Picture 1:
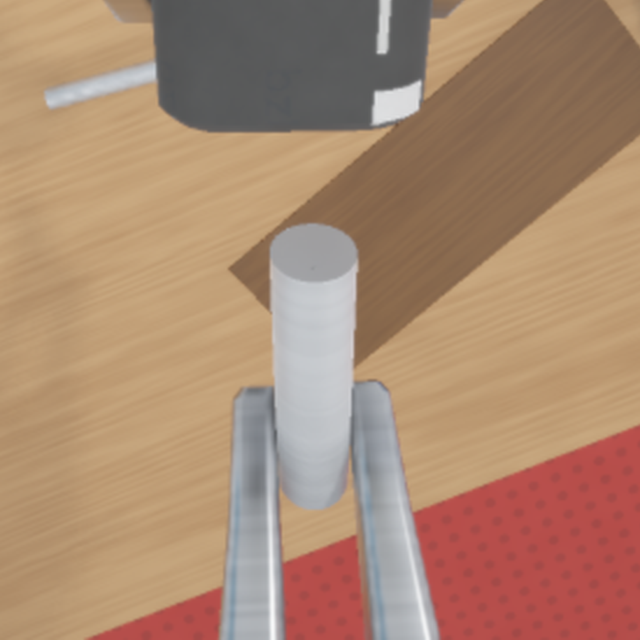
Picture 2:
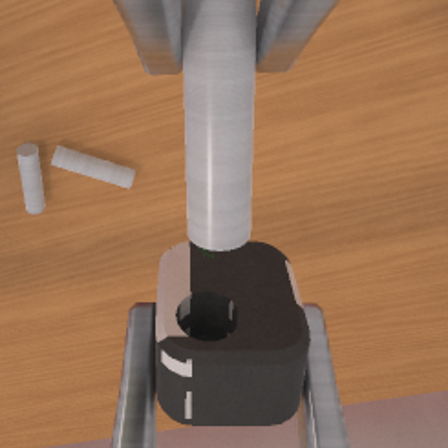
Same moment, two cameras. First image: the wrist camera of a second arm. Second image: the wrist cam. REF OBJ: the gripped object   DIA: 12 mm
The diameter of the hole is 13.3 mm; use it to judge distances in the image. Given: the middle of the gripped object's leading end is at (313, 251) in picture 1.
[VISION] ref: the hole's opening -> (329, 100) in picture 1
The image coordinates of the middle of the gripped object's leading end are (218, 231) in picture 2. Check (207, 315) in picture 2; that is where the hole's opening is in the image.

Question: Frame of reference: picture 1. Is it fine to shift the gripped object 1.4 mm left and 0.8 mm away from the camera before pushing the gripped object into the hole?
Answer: No. That move goes the wrong way. Tilt the gripped object's back end 4.7° towards the camera, pivoting on its tip. Move the gripped object 1.4 mm right and 0.8 mm away from the camera. Then guide it straight in.
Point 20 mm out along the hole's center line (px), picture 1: (324, 234)
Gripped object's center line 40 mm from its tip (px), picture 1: (312, 441)
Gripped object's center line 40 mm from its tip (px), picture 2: (219, 22)
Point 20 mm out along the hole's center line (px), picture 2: (210, 239)
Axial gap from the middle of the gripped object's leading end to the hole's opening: 22.3 mm
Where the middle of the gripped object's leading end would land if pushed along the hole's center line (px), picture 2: (214, 317)
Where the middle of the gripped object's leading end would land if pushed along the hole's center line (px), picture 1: (317, 103)
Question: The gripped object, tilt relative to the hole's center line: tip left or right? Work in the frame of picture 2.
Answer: Right
